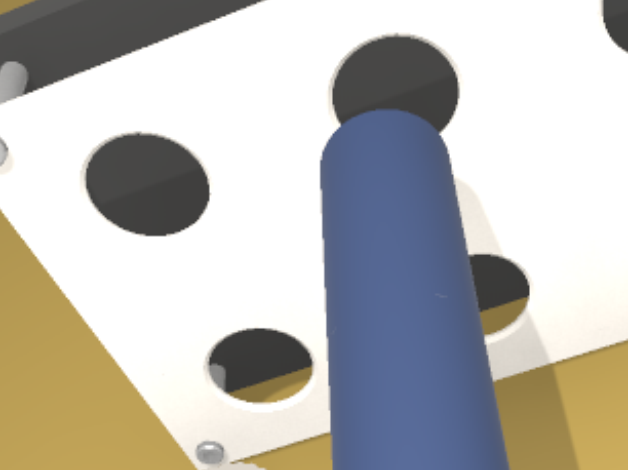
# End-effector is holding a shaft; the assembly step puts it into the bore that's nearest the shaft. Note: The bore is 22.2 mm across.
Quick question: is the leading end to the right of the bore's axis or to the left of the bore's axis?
Left

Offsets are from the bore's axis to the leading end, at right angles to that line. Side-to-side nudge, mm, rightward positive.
3 mm

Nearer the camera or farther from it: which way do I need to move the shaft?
Nearer the camera.

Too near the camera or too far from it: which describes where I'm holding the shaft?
Too far from it.
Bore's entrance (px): (396, 100)
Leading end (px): (385, 168)
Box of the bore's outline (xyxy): [332, 38, 459, 156]
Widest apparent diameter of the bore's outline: 128 px
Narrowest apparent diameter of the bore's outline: 117 px
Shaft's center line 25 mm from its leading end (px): (395, 258)
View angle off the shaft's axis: 32.3°
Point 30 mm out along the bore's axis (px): (410, 198)
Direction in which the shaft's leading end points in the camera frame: [-0.08, -0.72, 0.69]
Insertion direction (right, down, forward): [-0.08, -0.72, 0.69]

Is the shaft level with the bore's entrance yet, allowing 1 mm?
No
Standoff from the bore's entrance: 0.013 m
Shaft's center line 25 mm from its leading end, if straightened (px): (395, 258)
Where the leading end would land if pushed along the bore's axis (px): (380, 127)
